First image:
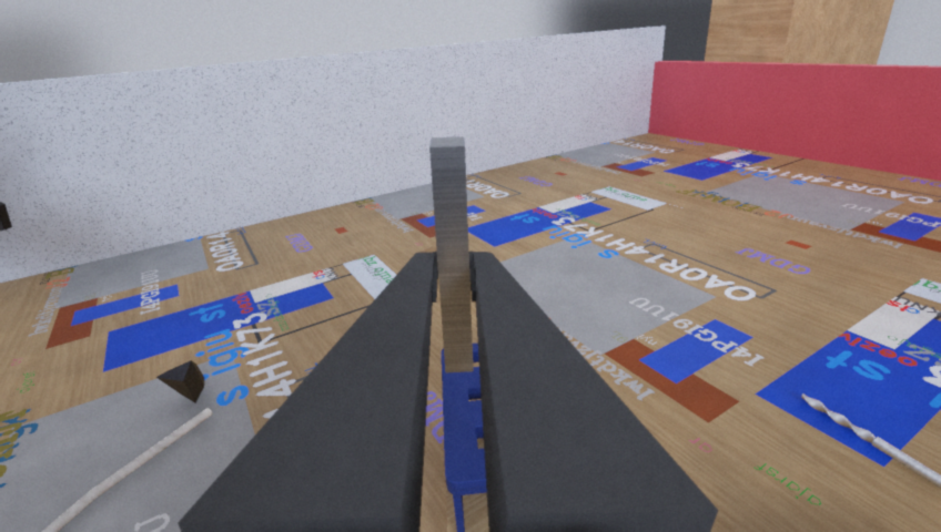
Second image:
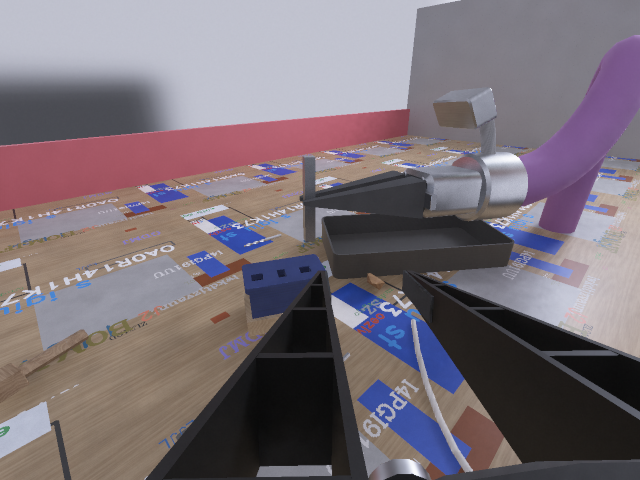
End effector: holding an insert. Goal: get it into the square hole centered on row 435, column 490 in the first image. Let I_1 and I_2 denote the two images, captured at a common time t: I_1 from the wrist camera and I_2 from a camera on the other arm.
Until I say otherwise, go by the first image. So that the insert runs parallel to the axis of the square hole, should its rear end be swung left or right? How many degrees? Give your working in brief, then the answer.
Leading end at (459, 364)
50 mm back along its center line: (452, 240)
If it were straight, that would be at (447, 238)
The difference has a component of 5.4 px right
At about 3.14 px/mm, that's 5.4 / 3.14 = 1.7 mm
Its rear end leans asin(1.7 / 50) = 2° that way, so its leading end points left
Answer: left, 2°
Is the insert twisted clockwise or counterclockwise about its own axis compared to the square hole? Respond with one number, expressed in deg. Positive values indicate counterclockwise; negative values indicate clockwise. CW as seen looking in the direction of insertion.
-3
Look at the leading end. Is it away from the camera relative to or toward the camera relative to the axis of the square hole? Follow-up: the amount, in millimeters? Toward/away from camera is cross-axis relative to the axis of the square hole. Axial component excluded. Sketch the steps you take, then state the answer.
The first image: leading end at (459, 364), square hole at (490, 435)
The second image: leading end at (309, 239), square hole at (305, 269)
Let g be the gap along the axis, d the offset away from the first image's camera, and s the offset to the right in the first image
s ≈ -9.9 mm
In the first image it looks 25.1 mm out along the axis: 0.7 g + 0.72 d + 0.02 s = 25.1
In the second image it looks 5.3 mm across the axis (right is positive): -0.98 d - 0.2 s = 5.3
Solving: g = 39.6 mm, d = -3.4 mm
Answer: toward, 3.4 mm
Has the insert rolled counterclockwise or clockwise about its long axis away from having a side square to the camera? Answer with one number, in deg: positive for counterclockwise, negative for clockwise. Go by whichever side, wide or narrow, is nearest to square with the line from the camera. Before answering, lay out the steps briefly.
Across its leading end, its midline runs from (447, 364) to (471, 363)
Square to the camera, that would run from (447, 365) to (471, 363)
So it's rolled about 1° clockwise
Answer: -1
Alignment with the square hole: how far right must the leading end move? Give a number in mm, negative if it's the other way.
9.9
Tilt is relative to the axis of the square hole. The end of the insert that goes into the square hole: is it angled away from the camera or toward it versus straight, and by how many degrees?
Away from the camera, 2°
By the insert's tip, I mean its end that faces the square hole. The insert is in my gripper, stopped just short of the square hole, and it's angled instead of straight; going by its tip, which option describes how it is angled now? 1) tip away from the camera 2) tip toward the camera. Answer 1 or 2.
1
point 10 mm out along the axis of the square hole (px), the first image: (489, 416)
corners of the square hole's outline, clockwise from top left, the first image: (475, 426), (502, 423), (506, 444), (478, 447)
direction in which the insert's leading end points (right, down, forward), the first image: [0.03, 0.89, 0.46]
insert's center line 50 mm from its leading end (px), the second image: (309, 190)
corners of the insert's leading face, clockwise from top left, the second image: (304, 238), (312, 237), (314, 241), (305, 241)
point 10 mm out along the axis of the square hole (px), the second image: (304, 261)
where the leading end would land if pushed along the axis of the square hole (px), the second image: (310, 273)
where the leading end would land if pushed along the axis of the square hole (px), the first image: (466, 443)
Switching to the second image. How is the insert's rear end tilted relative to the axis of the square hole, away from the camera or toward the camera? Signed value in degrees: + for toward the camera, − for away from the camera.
-2
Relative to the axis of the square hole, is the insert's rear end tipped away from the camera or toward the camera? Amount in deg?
away, 2°
